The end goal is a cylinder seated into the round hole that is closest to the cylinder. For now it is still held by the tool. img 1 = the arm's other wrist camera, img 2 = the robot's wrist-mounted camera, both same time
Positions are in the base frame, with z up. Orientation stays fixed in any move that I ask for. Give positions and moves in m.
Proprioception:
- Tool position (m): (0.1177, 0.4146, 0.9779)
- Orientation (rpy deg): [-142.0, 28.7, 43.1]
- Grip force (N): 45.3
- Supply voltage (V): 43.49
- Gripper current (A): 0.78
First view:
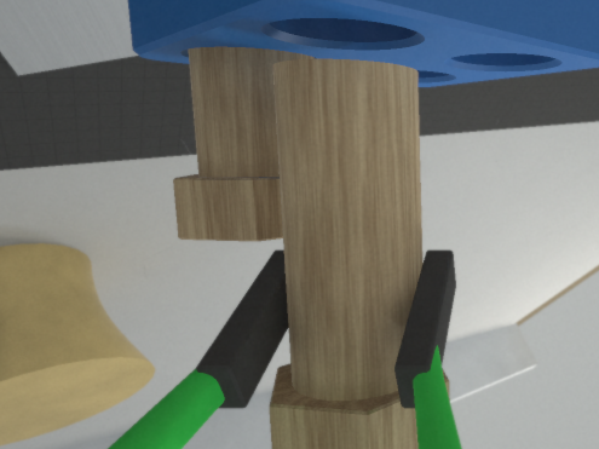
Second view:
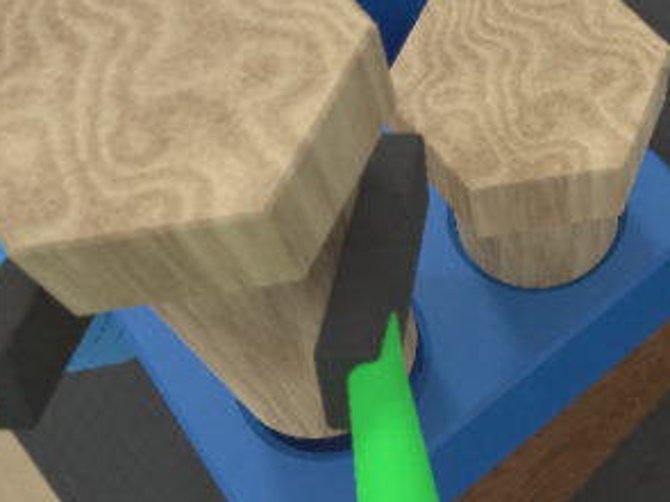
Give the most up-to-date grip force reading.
45.3 N
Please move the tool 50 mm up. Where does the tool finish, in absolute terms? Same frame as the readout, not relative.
(0.1177, 0.4146, 1.0279)
